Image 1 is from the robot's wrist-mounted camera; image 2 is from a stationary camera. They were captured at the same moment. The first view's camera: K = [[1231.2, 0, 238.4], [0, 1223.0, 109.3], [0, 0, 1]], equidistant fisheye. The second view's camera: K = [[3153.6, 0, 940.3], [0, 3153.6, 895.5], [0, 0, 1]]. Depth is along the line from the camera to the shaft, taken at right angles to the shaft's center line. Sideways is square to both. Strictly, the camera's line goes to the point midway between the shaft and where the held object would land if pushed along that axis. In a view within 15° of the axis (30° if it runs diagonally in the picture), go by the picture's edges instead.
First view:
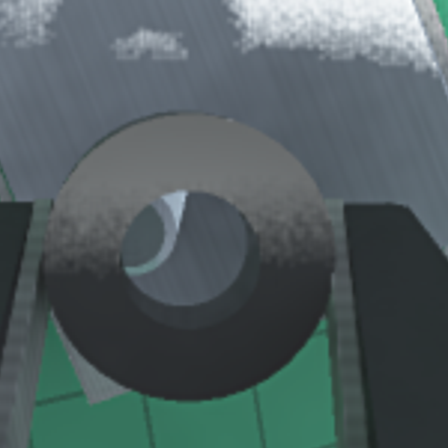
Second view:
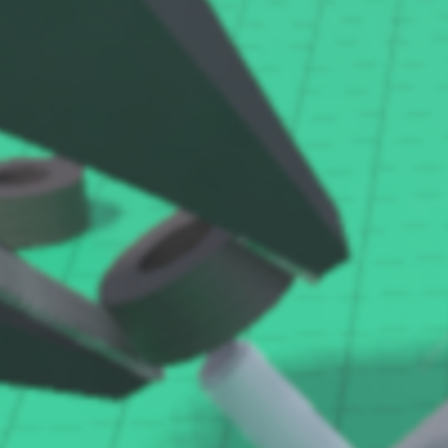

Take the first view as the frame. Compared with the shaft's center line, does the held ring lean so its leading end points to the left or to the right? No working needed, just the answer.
Left

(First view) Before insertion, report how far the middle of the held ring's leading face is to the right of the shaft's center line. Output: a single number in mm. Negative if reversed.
4

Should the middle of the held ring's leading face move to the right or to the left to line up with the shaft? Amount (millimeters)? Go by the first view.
4 mm left

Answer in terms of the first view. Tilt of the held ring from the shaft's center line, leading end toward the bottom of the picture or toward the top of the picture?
Down

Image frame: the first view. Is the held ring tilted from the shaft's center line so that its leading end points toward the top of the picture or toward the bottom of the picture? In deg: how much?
5° down
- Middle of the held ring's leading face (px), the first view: [183, 243]
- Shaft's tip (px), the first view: [129, 232]
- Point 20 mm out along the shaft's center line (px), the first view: [99, 305]
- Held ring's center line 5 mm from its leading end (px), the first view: [187, 253]
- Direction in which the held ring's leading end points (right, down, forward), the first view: [-0.10, -0.03, 0.99]
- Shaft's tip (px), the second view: [218, 359]
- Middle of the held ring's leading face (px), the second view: [223, 310]
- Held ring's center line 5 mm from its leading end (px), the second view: [195, 271]
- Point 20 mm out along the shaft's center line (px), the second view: [83, 219]
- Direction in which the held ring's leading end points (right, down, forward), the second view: [0.45, 0.70, 0.56]
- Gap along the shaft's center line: 4 mm
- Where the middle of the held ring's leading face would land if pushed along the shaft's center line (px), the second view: [249, 338]
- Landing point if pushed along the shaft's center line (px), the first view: [185, 231]

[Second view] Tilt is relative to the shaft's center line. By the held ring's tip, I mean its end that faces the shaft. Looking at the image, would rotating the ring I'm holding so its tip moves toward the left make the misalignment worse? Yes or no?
Yes

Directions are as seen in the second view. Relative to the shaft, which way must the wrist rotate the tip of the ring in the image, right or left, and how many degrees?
Right, 8 degrees
